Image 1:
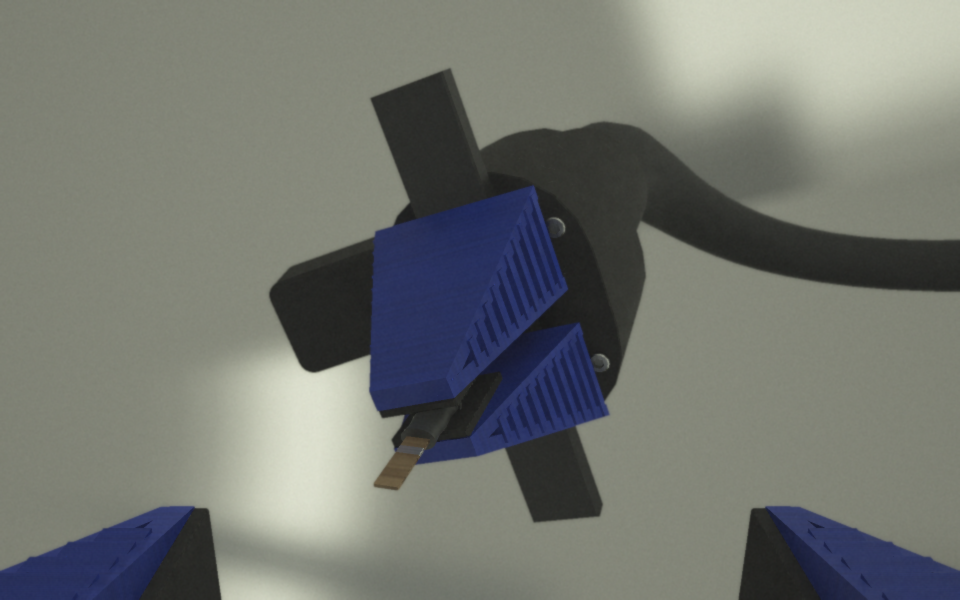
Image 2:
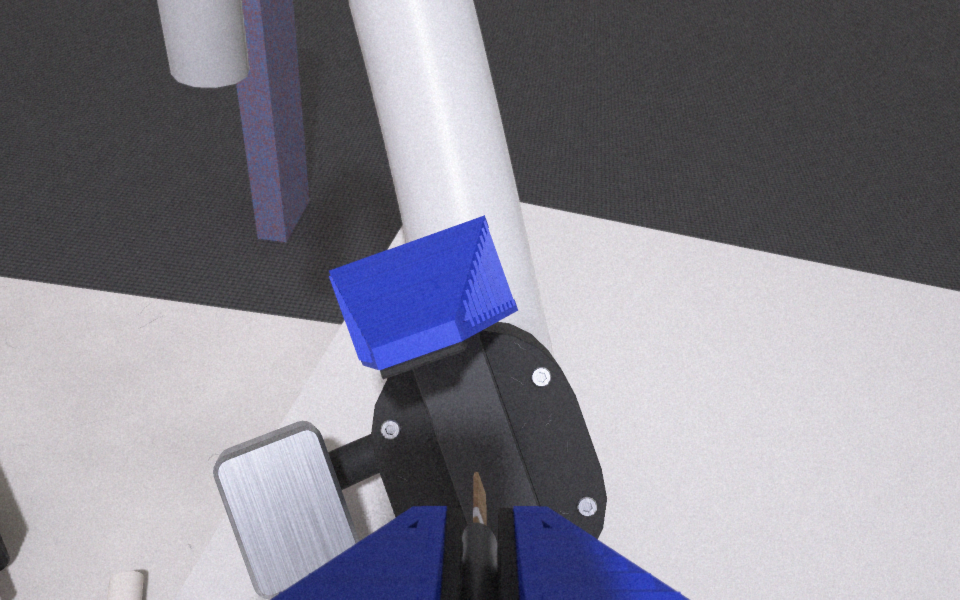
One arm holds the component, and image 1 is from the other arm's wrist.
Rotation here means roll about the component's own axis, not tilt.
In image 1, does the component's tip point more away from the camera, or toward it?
Toward
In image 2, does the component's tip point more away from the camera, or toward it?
Away
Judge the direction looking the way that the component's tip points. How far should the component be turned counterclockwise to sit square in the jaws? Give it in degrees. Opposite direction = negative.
-17
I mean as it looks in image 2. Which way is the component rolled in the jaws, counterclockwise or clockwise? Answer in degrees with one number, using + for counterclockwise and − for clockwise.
+17
